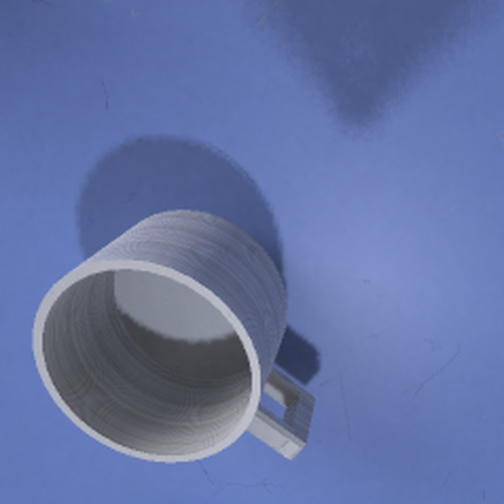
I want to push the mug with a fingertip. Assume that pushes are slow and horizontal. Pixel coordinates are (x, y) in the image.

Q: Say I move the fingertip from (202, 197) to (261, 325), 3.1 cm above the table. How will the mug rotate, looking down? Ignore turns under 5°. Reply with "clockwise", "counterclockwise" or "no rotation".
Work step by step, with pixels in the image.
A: In the image, it goes mostly down.
The center of mass is at (192, 334).
The push's line passes right of the center of mass.
Pushing down, right of the center of mass, turns it clockwise.
Answer: clockwise
